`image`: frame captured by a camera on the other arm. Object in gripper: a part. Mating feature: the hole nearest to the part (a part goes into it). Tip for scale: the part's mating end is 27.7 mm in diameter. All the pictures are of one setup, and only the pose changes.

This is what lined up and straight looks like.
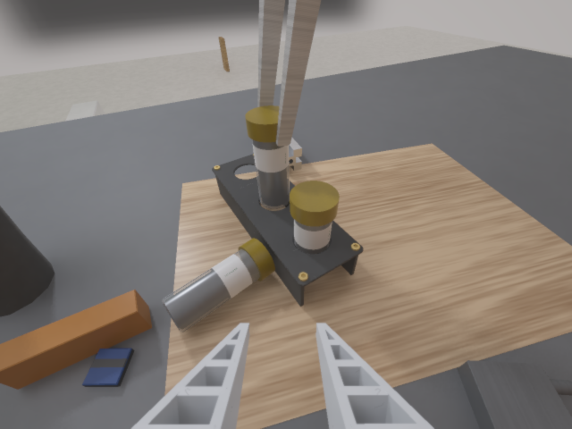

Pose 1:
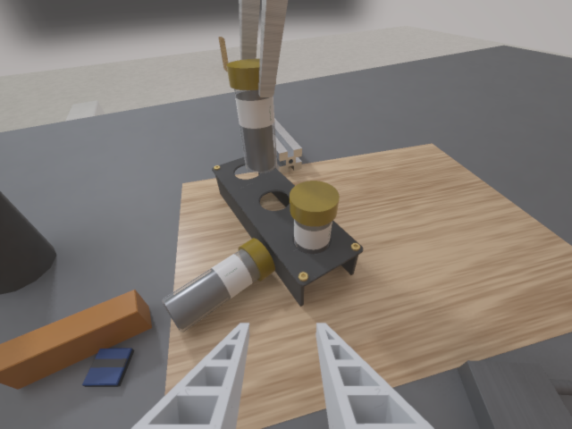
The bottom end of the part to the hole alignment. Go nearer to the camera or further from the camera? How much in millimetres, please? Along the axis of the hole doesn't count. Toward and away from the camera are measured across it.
nearer, 12 mm
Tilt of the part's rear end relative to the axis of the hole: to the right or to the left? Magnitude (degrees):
0°
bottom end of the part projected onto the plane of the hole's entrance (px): [264, 192]

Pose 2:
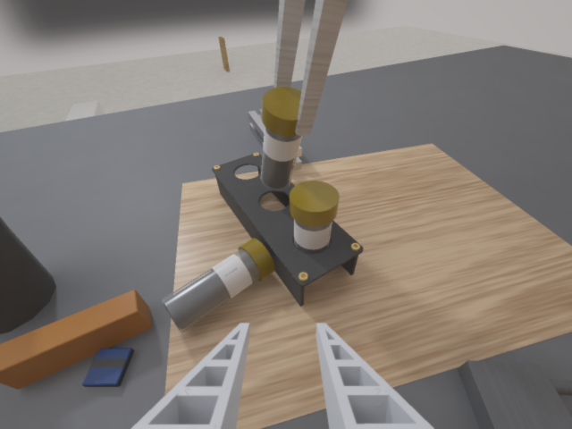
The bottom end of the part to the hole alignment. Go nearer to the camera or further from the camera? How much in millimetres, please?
nearer, 9 mm
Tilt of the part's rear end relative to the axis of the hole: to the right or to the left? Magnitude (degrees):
right, 8°
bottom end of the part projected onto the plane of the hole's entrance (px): [276, 193]

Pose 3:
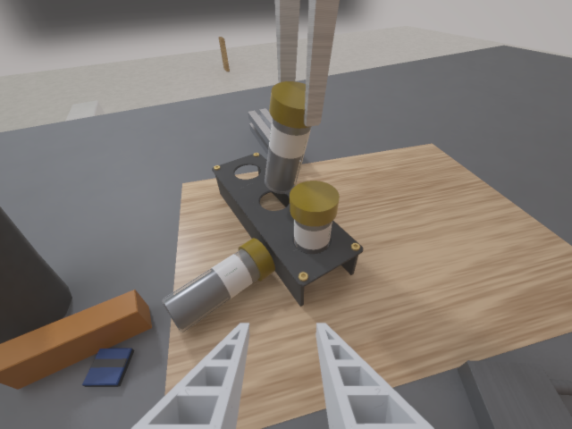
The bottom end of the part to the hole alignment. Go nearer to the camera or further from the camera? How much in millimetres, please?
further, 1 mm
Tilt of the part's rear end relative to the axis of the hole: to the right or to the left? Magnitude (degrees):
right, 10°
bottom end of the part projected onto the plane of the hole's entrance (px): [281, 200]

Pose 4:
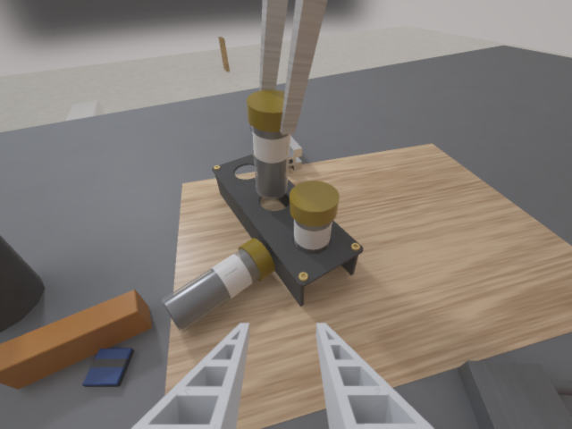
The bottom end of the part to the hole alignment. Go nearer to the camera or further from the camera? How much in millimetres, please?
further, 1 mm
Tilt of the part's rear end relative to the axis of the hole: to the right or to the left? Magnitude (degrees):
right, 4°
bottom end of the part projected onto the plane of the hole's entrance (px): [272, 200]
